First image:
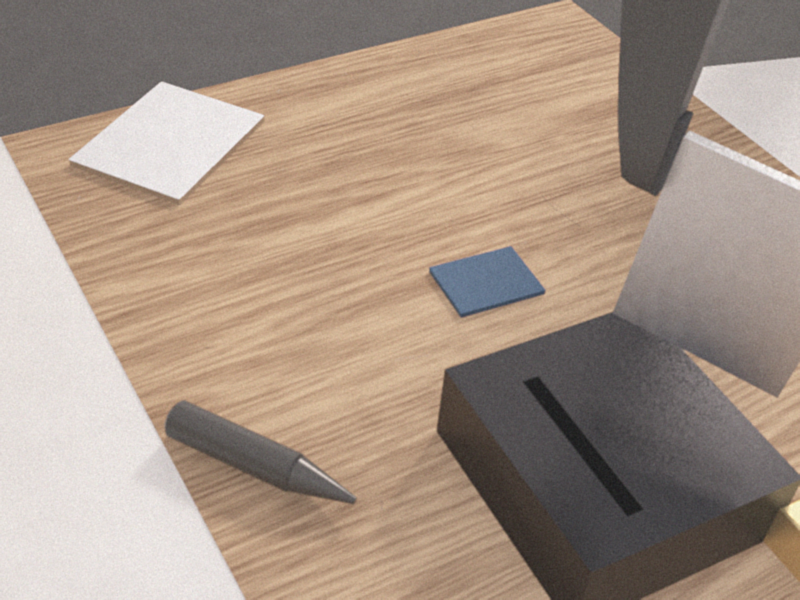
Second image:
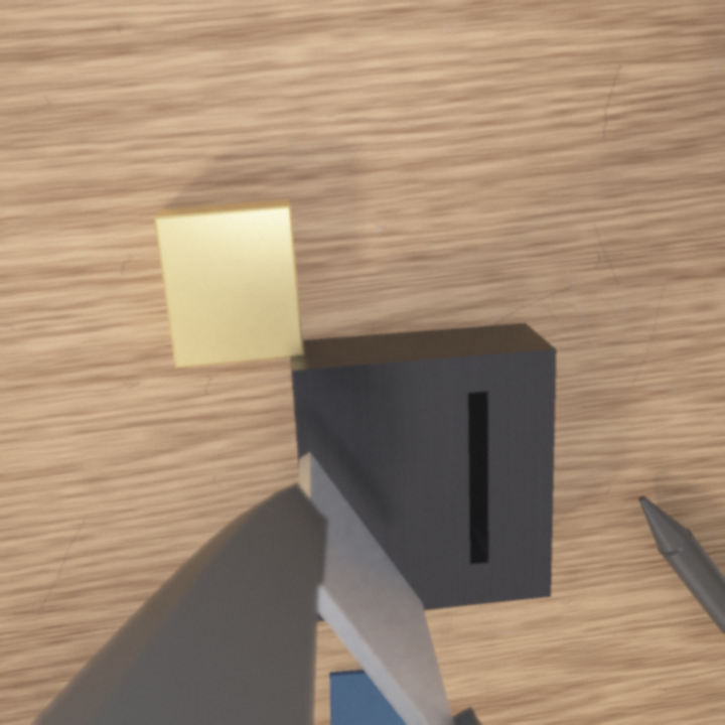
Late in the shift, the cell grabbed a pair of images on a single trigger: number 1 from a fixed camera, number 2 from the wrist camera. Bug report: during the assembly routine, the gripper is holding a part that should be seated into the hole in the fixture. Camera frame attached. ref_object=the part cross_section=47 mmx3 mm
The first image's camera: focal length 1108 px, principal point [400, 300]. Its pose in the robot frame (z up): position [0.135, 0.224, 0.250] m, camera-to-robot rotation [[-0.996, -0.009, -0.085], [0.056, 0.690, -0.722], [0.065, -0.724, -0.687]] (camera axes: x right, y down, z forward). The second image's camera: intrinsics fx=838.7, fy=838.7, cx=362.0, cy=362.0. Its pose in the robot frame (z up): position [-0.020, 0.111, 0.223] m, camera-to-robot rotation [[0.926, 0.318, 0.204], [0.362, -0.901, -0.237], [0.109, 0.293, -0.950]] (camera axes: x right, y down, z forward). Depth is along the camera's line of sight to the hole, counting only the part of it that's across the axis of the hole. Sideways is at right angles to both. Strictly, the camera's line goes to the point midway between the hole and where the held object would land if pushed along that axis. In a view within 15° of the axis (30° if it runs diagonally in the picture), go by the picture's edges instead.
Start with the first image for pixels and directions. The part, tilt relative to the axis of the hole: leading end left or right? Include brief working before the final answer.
Leading end at [694, 351]
50 mm back along its center line: [766, 210]
If it were straight, that would be at [748, 201]
The difference has a component of 19.3 px right
At about 4.51 px/mm, that's 19.3 / 4.51 = 4.3 mm
Its rear end leans asin(4.3 / 50) = 5° that way, so its leading end points left
Answer: Left

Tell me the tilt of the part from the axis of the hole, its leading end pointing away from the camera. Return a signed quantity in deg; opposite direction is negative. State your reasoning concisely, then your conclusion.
If it were straight, the part would be seen about 47° from end-on
It's seen about 47° from end-on
Its rear end leans 47 - 47 = 0°
Answer: 0

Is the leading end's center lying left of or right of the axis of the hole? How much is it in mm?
Right, 20.9 mm

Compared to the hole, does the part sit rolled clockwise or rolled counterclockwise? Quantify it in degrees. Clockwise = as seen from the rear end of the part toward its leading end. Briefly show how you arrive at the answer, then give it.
Across its leading end, its midline runs from [614, 310] to [778, 395]
Matched to the hole, that would run from [643, 290] to [751, 418]
So it's rolled about 31° counterclockwise
Answer: Counterclockwise, 31°

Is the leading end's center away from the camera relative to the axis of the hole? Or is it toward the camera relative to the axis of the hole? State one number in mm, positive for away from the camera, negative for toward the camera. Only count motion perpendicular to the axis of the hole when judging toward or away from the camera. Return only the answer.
25.5
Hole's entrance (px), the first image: [580, 441]
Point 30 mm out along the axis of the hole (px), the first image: [602, 363]
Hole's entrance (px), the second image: [479, 480]
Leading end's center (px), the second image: [362, 532]
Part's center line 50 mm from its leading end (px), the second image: [379, 649]
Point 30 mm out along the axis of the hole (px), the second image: [510, 537]
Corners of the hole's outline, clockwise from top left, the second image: [468, 393], [488, 391], [488, 562], [470, 564]
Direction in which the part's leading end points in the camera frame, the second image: [-0.06, -0.22, 0.97]
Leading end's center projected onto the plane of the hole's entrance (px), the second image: [354, 496]
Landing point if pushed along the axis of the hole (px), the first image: [677, 400]

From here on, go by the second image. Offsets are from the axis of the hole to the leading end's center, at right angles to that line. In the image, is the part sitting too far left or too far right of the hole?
Left
